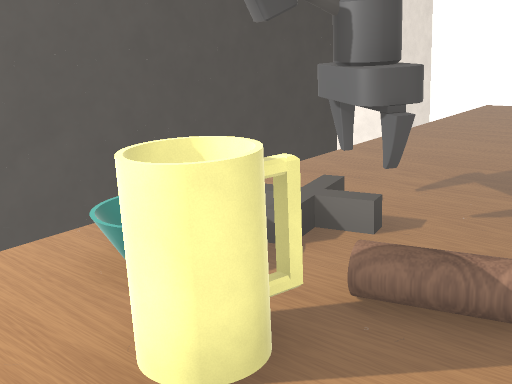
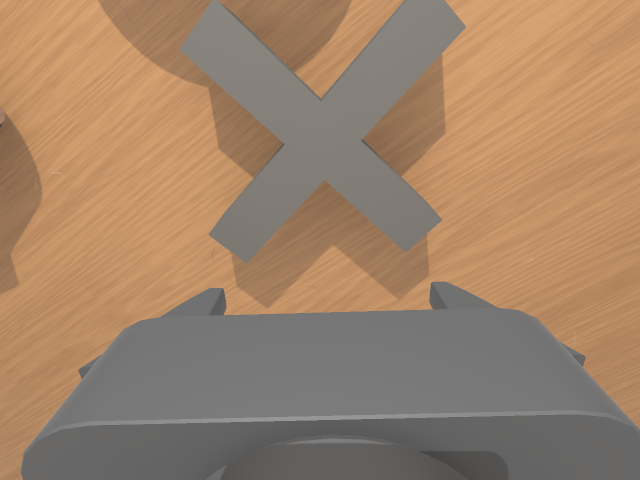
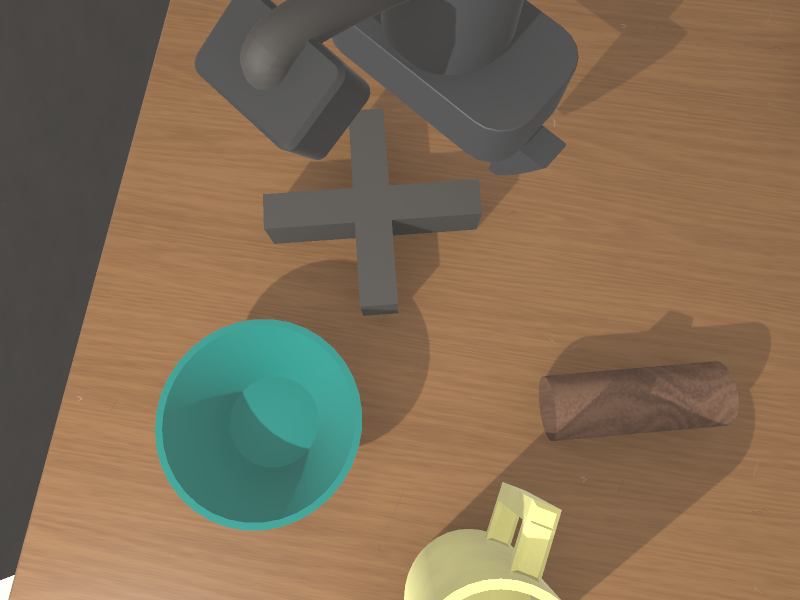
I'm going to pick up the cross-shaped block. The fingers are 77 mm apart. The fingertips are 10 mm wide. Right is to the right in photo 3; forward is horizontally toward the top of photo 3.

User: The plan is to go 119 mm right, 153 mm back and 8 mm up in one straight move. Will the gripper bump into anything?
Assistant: No.
